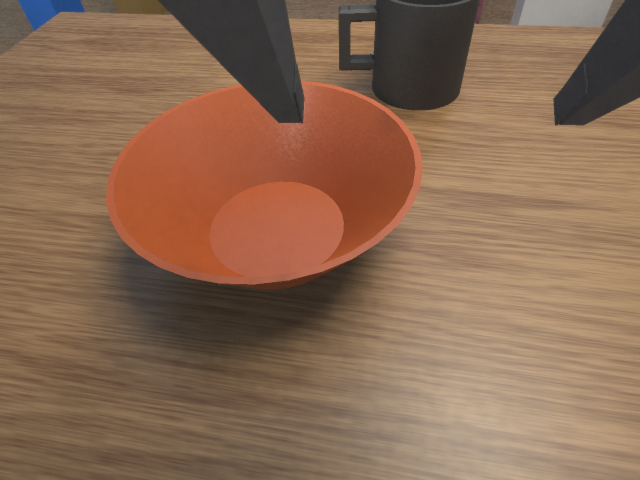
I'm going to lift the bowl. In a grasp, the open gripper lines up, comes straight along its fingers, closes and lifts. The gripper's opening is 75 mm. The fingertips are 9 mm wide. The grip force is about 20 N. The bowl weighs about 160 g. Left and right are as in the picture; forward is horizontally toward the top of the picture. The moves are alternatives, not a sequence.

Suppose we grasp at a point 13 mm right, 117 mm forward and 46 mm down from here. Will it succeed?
No

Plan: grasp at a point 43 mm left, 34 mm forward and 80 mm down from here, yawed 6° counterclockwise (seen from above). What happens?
A finger hits the bowl on the way in.
